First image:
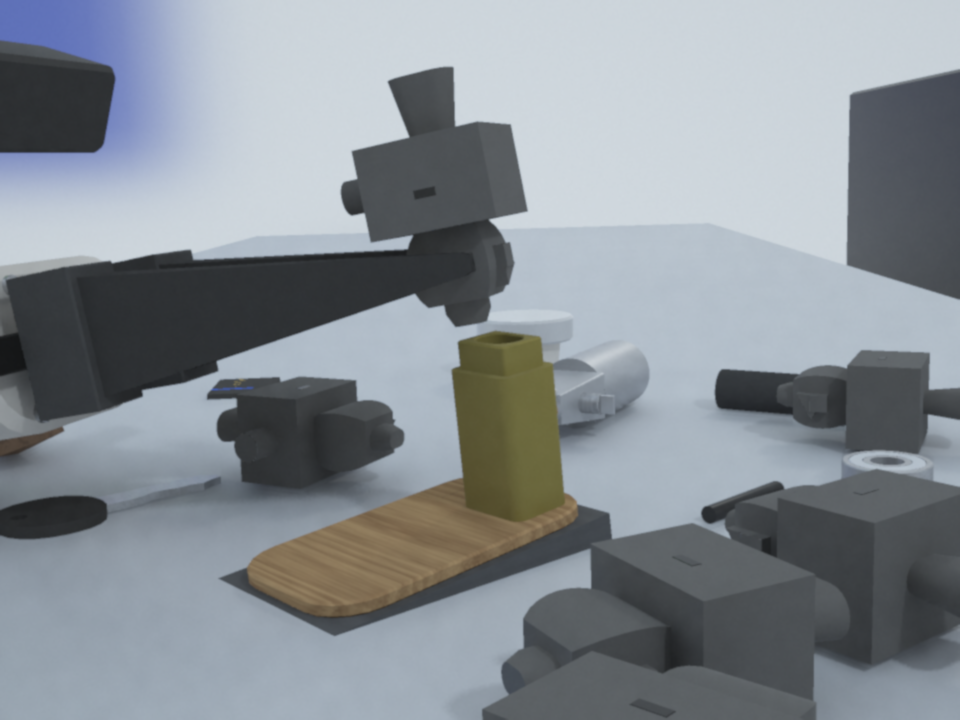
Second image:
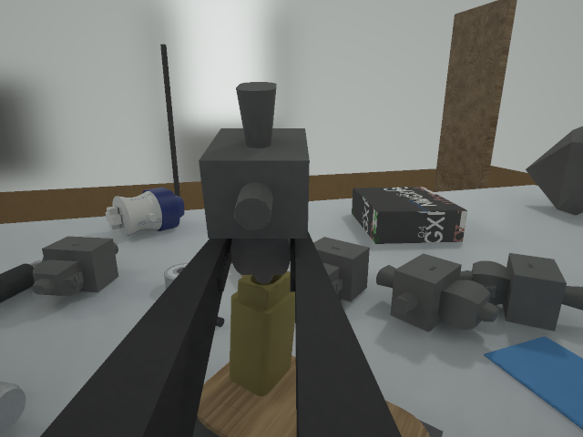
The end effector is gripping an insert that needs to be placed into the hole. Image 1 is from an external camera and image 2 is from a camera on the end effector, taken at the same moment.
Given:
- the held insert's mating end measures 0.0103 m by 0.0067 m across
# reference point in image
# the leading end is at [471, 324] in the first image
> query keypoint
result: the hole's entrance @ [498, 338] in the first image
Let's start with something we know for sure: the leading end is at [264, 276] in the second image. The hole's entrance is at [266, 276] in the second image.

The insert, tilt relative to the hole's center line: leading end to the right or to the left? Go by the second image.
Right

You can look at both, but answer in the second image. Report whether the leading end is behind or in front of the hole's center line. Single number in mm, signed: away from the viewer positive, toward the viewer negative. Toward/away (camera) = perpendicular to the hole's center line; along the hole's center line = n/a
-6.1

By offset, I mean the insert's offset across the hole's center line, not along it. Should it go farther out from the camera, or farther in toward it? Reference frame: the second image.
Farther out from the camera, 6.1 mm.

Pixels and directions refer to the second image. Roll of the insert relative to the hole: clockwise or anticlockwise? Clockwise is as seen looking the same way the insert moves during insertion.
Anticlockwise

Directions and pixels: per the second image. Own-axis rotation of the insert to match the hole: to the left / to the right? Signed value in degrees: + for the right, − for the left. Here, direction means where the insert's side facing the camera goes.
-31.4

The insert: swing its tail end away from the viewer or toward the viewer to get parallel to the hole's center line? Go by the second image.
Away

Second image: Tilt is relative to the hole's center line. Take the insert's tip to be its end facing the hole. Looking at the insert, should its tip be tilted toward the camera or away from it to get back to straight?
toward
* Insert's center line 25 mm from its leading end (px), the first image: [448, 211]
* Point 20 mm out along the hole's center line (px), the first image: [490, 247]
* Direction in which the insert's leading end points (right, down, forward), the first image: [0.20, 0.97, 0.10]
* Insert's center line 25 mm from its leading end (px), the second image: [261, 201]
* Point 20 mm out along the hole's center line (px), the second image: [270, 217]
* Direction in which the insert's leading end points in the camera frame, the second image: [0.00, 0.89, 0.46]
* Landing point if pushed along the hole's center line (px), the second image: [264, 285]
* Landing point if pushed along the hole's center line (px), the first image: [472, 338]

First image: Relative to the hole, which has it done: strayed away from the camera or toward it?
away

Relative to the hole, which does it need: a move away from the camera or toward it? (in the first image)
toward
